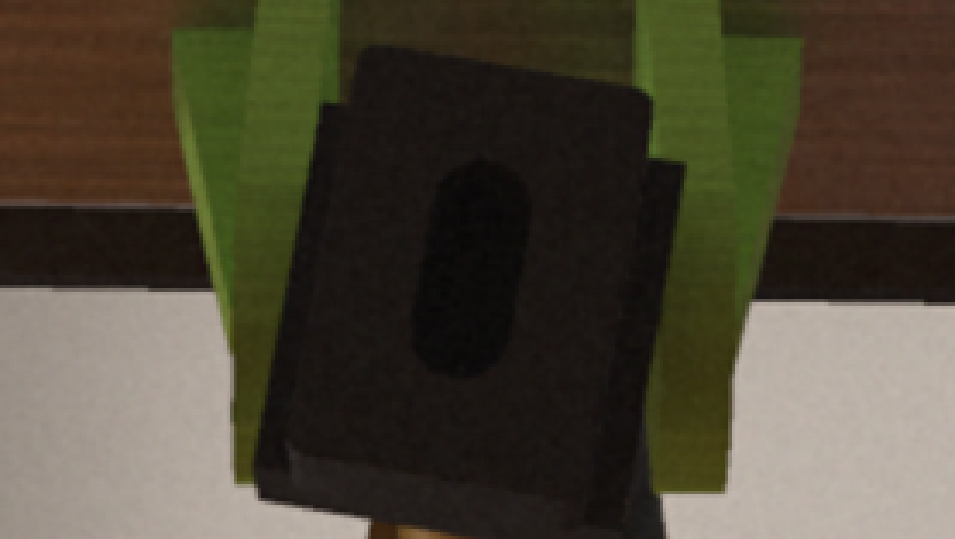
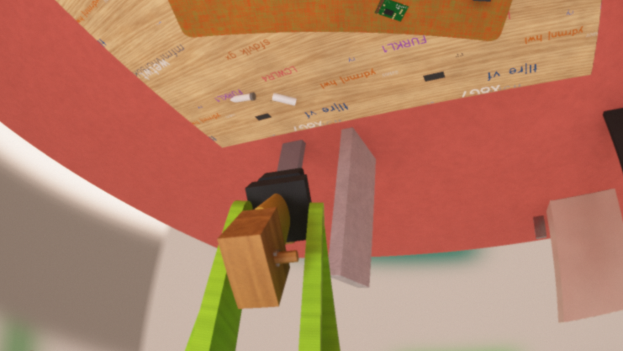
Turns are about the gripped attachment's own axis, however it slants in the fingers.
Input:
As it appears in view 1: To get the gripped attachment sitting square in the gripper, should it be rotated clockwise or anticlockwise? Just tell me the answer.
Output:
anticlockwise

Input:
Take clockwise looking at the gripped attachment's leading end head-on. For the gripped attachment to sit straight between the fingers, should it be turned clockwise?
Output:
no

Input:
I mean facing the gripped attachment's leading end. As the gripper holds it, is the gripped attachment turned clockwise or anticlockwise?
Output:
clockwise

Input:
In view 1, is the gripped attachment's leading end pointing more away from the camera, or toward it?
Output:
toward

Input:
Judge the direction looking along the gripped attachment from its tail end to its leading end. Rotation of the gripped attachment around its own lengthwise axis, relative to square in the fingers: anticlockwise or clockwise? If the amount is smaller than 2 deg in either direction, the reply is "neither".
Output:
anticlockwise
